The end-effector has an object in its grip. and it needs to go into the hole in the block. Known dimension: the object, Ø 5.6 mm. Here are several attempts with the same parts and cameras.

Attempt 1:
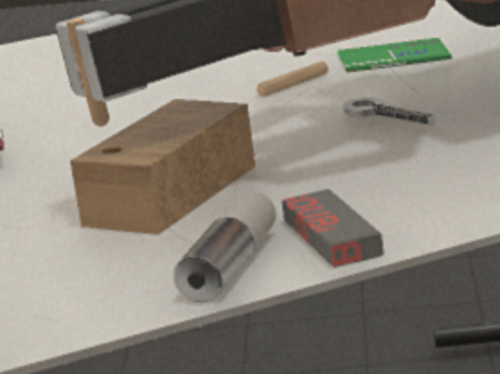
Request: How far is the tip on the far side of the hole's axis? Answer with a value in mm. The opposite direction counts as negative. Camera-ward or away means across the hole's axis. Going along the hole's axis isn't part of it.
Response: 1
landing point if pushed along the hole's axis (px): (106, 149)

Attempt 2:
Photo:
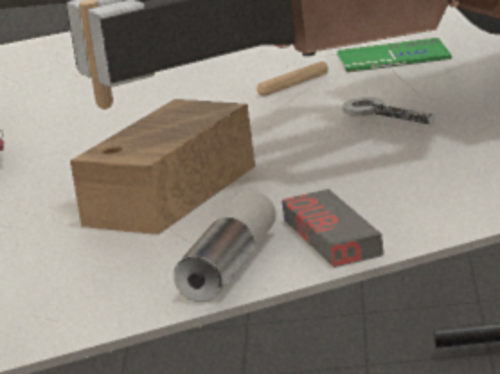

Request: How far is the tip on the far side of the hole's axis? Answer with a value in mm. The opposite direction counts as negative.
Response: 0
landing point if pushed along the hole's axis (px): (112, 150)

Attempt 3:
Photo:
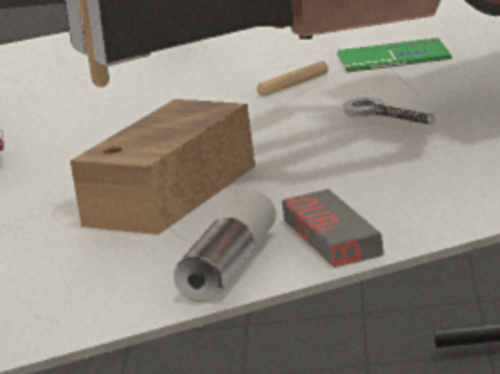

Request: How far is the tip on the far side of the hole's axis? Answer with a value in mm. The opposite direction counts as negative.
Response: 0
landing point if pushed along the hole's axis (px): (112, 150)

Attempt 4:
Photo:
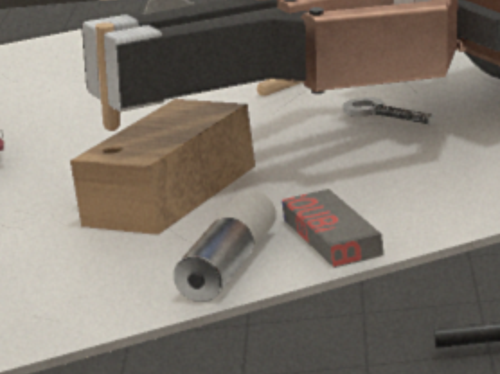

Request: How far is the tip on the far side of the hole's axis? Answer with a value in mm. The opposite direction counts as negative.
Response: -1
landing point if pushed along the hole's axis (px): (115, 150)

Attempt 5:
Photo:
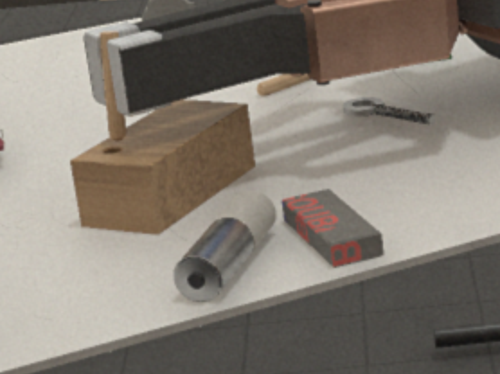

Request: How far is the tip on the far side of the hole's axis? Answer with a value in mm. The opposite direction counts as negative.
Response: 2
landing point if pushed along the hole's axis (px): (119, 147)

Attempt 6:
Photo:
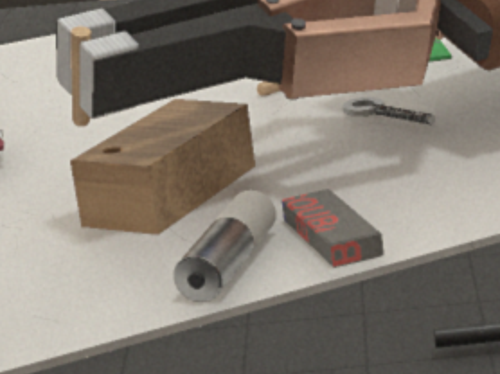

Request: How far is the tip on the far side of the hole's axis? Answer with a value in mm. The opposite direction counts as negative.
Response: -4
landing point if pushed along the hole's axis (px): (86, 158)

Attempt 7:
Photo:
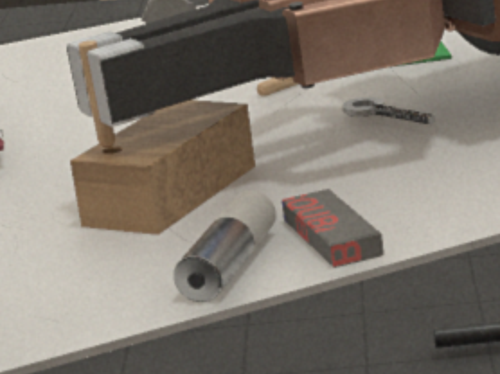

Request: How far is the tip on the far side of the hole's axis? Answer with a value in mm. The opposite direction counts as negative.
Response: 1
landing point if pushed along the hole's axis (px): (108, 149)

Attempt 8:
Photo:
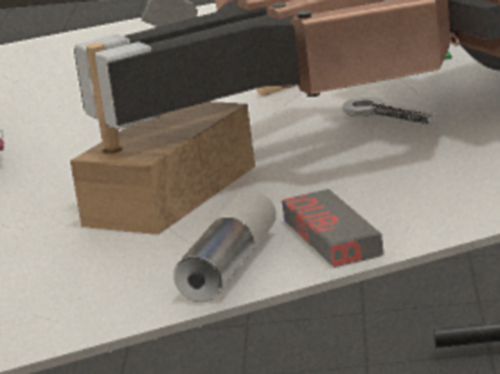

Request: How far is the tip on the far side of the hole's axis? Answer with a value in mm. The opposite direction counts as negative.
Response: 0
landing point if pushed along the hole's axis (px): (112, 150)
